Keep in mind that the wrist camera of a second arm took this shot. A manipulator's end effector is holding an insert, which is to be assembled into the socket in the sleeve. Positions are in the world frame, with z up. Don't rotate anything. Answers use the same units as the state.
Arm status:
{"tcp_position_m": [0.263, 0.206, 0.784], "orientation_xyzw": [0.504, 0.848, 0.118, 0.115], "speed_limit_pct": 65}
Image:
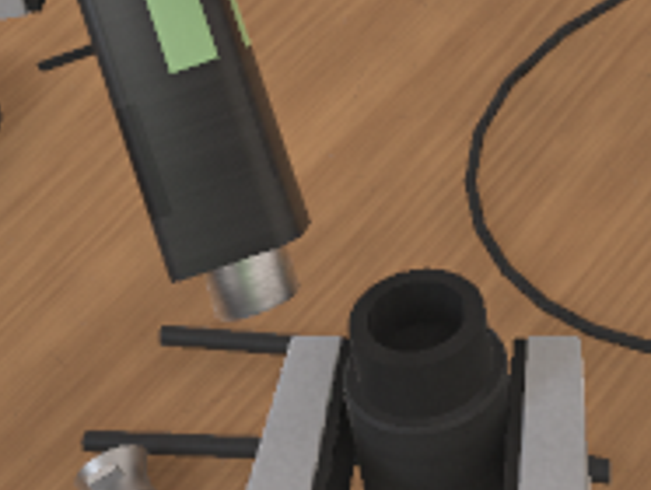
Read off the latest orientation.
[0.504, 0.848, 0.118, 0.115]
